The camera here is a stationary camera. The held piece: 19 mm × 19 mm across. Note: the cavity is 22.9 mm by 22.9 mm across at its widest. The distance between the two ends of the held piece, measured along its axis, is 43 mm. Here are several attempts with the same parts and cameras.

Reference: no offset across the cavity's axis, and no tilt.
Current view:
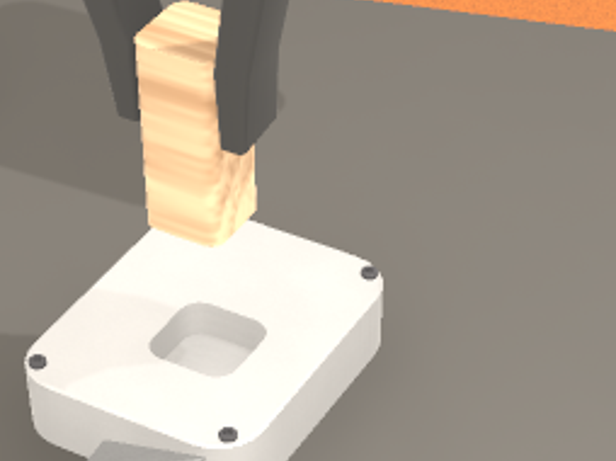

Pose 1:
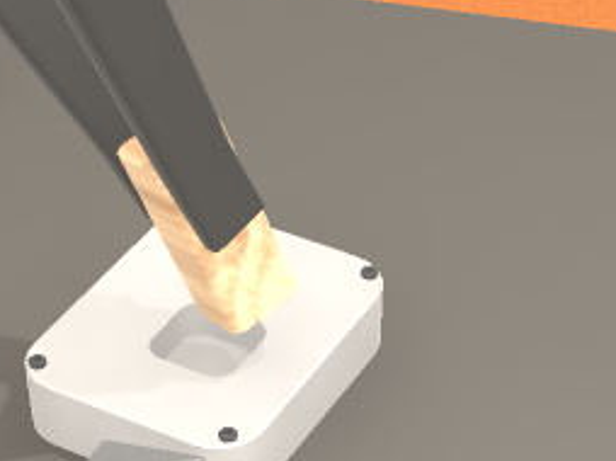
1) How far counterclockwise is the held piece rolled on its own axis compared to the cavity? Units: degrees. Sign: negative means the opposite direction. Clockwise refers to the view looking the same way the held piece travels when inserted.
-25
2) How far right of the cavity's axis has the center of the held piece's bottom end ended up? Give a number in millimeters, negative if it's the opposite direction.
9.5
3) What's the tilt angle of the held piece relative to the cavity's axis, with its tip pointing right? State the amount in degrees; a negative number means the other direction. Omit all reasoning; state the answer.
21
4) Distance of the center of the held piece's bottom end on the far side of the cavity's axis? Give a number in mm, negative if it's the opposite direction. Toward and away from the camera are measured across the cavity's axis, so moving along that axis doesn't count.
-5.7
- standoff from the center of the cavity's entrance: 15.6 mm

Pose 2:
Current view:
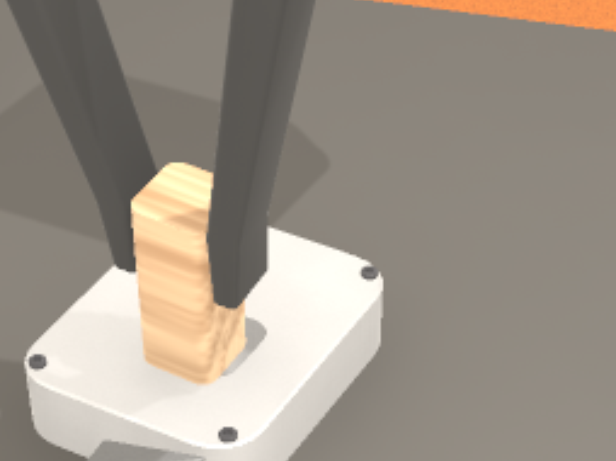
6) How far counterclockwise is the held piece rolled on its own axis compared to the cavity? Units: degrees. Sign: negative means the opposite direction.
-1
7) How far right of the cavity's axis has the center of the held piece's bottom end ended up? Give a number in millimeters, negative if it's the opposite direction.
-3.1
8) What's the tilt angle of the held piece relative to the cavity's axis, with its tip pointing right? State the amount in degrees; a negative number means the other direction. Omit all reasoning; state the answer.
0
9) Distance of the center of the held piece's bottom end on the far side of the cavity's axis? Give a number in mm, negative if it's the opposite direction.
-4.8
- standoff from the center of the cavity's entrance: 0.9 mm
